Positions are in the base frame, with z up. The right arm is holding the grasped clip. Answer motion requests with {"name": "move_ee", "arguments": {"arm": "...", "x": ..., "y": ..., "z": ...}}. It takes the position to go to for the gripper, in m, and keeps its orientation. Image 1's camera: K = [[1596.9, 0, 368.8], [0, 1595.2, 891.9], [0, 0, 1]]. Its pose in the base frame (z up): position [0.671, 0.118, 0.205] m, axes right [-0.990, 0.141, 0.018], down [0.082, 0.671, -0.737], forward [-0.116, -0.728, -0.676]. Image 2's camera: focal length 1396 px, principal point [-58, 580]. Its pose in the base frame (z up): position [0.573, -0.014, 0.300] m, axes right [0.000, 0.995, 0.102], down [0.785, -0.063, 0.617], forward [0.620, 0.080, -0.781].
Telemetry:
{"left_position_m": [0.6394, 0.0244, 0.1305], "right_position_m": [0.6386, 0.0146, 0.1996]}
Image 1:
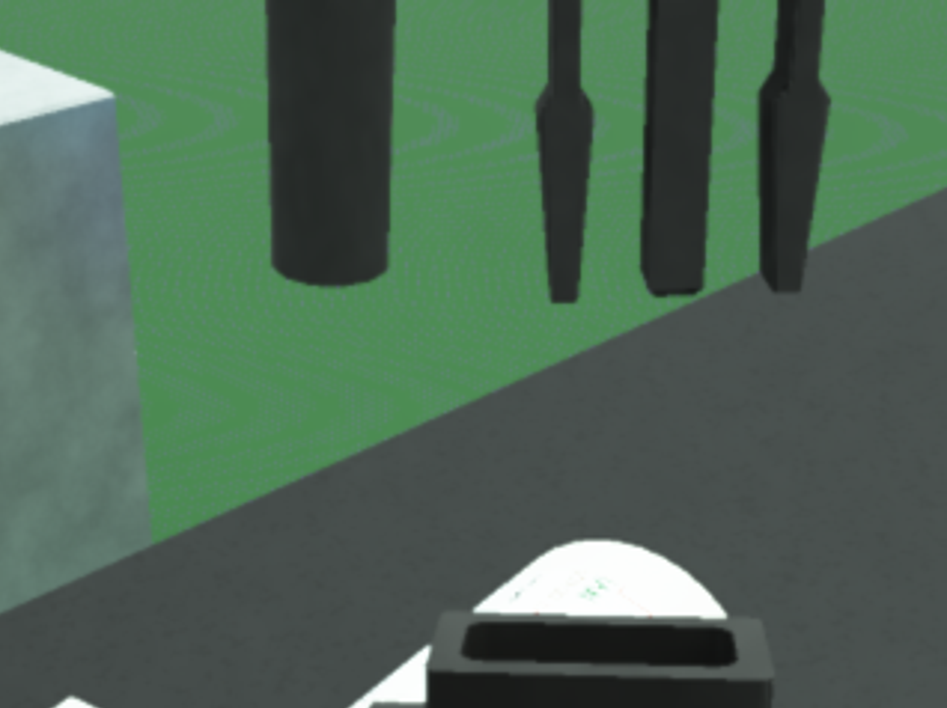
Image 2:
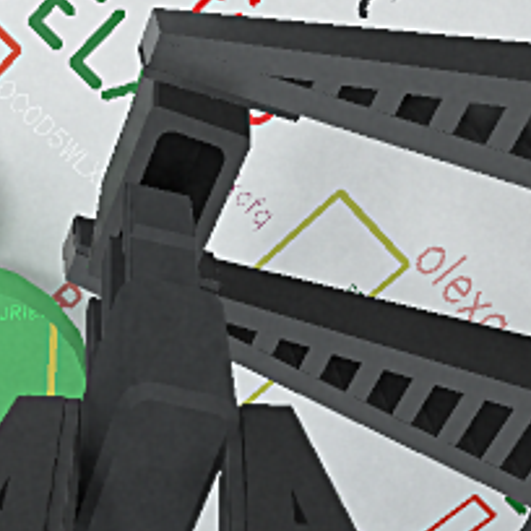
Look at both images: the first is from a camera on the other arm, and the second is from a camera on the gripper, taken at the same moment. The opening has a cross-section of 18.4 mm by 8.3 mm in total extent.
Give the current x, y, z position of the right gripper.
[0.6386, 0.0146, 0.1996]
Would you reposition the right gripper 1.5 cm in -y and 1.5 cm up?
{"name": "move_ee", "arguments": {"arm": "right", "x": 0.6386, "y": -0.0004, "z": 0.2146}}
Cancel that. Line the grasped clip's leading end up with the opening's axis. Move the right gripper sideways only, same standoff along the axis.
{"name": "move_ee", "arguments": {"arm": "right", "x": 0.6431, "y": 0.0174, "z": 0.2003}}
